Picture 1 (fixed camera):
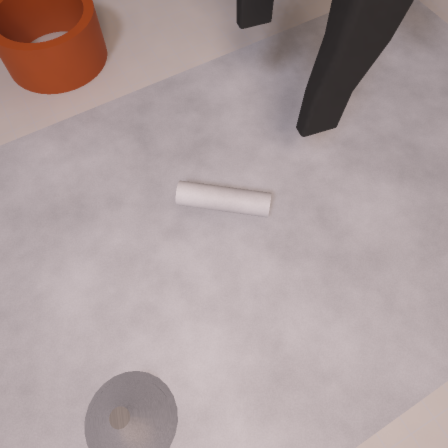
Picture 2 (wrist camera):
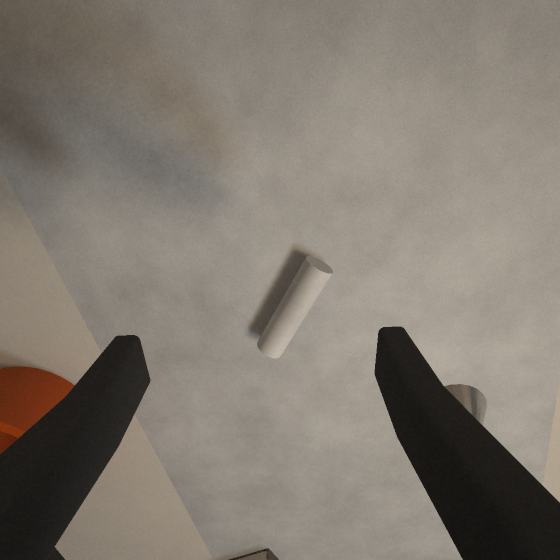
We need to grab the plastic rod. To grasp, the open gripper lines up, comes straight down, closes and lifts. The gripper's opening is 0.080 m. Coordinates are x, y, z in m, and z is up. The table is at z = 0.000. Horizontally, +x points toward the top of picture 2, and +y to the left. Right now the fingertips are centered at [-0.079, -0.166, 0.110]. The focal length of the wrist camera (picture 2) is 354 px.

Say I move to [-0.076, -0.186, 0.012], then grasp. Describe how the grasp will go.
A finger catches its edge, and pushes it aside.

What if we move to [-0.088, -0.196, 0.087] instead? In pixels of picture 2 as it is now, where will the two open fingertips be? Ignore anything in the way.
[239, 342] and [431, 335]

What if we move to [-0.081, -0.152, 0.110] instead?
[103, 364] and [332, 357]
